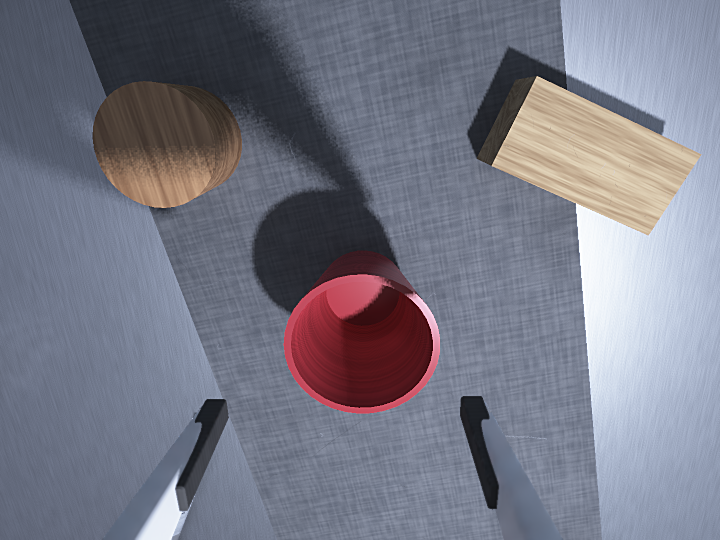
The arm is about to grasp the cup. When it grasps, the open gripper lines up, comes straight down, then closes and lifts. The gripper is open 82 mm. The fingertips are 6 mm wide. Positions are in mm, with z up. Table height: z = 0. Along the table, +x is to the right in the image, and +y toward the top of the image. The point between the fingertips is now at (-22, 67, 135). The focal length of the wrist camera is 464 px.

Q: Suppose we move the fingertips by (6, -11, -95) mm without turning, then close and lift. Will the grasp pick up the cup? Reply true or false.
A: true

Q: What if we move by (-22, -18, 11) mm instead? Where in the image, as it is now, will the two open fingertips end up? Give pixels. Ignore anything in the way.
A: (160, 471) and (397, 469)

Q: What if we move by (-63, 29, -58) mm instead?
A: (120, 273) and (300, 270)

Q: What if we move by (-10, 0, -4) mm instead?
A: (204, 401) and (430, 398)

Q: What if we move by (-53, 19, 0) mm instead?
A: (69, 360) and (307, 357)

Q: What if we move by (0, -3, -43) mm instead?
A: (256, 355) and (440, 352)

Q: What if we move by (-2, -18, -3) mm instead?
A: (229, 443) and (448, 441)

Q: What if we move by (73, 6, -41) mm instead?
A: (421, 340) and (613, 337)

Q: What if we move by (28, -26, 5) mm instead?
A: (306, 479) and (534, 477)
